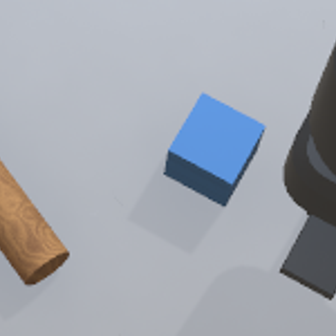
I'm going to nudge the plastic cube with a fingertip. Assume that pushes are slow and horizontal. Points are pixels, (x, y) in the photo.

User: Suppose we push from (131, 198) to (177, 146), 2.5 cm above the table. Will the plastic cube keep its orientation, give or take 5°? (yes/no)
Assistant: no
